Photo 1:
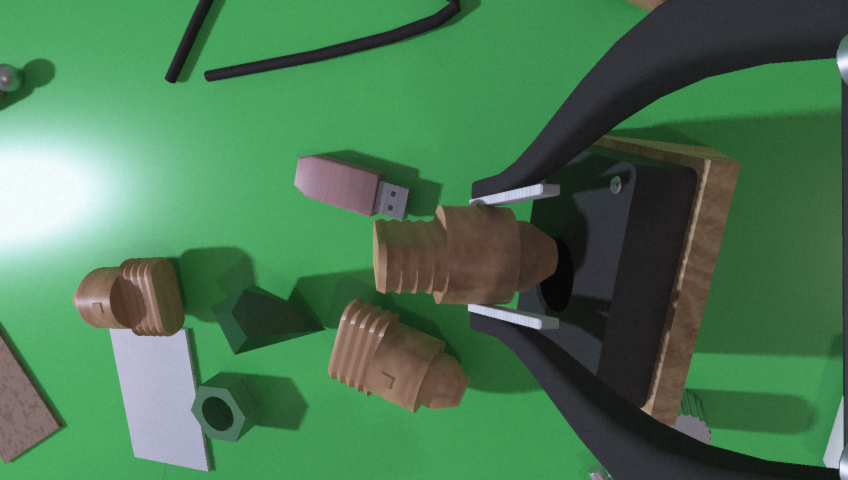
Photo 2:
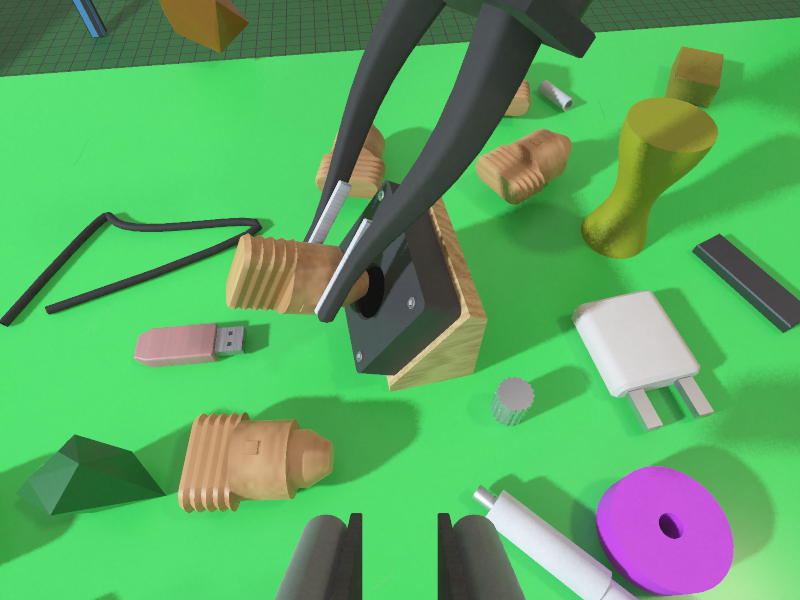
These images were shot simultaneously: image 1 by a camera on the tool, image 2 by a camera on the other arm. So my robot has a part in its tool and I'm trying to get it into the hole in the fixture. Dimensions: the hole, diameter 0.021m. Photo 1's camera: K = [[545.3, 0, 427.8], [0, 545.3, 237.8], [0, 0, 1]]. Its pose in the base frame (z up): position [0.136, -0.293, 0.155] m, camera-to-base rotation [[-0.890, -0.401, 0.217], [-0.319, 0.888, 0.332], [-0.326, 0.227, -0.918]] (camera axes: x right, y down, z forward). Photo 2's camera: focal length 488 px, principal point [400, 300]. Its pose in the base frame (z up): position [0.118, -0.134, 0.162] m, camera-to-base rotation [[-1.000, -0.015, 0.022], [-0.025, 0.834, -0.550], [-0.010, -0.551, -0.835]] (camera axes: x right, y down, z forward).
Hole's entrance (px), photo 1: [552, 275]
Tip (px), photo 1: [550, 256]
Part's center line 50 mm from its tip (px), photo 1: [375, 253]
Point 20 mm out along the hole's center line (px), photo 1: [487, 274]
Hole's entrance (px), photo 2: [368, 291]
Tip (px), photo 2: [363, 283]
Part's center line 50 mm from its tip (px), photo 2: [235, 272]
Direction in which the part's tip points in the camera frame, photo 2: [0.87, 0.06, 0.49]
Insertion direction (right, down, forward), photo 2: [0.82, 0.15, 0.55]
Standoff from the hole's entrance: 0.8 mm
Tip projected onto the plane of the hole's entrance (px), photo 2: [364, 283]
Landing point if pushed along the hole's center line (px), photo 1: [553, 256]

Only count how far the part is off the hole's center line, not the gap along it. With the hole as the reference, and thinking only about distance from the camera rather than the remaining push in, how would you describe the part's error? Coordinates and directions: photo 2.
Further from the camera than the target

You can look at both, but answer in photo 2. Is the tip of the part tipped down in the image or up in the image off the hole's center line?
Up

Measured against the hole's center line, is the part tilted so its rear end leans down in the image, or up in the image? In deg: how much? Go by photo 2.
Down, 6 degrees

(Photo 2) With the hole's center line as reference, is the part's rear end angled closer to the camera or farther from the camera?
Farther

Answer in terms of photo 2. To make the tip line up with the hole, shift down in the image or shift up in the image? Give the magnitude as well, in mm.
Down, 2.8 mm

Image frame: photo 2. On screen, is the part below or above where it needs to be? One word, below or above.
above
